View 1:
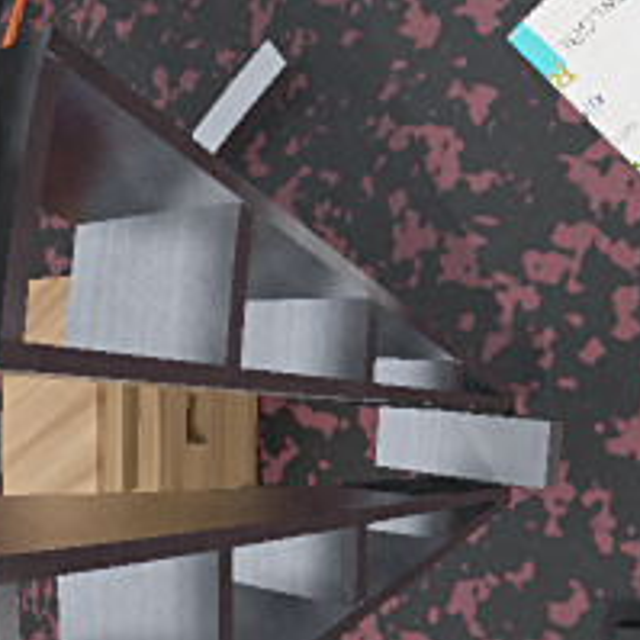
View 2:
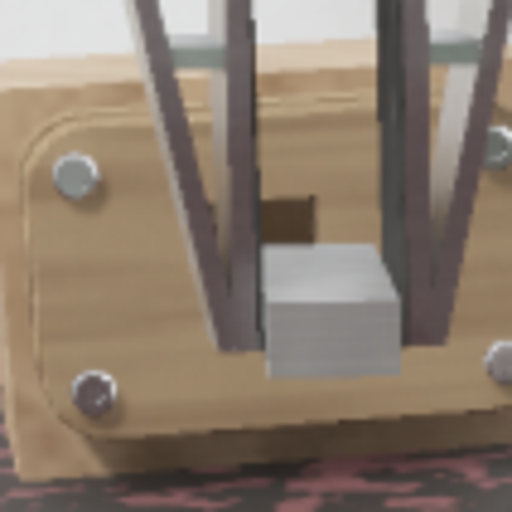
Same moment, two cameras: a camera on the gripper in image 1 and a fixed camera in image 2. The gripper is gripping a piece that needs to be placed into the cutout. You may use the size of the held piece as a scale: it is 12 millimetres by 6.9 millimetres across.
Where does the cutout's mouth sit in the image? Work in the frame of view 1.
(197, 419)
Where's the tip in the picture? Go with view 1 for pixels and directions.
(387, 434)
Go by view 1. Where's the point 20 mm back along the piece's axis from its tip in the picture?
(475, 445)
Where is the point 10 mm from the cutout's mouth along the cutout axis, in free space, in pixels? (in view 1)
(226, 421)
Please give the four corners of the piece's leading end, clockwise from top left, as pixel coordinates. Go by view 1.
(380, 404), (398, 405), (393, 464), (375, 465)
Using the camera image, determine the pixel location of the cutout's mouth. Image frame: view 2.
(262, 232)
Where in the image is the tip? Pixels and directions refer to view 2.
(313, 280)
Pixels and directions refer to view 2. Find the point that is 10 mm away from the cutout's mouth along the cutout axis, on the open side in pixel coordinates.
(271, 241)
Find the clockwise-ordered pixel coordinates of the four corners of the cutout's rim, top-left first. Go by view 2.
(204, 203), (315, 195), (320, 260), (209, 268)
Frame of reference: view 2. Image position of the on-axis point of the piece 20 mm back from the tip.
(324, 312)
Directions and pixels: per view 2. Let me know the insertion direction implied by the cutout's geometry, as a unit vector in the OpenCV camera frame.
[-0.19, -0.24, 0.95]
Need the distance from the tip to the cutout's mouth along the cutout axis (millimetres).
56.5
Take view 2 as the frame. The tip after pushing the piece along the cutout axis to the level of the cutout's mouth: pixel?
(261, 222)
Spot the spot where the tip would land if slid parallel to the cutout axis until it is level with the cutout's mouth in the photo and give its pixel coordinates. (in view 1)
(194, 419)
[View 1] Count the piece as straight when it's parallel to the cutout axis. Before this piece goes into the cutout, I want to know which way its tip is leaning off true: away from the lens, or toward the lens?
Toward the lens
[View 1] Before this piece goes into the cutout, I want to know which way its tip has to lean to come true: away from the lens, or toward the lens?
Away from the lens
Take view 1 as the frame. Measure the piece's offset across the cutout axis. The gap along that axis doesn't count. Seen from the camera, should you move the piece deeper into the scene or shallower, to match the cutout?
Deeper
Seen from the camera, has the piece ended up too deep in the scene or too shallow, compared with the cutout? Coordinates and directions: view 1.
Too shallow
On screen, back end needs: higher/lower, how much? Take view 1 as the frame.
Higher, 3°
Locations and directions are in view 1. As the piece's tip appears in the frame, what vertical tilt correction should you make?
Tip tilted down
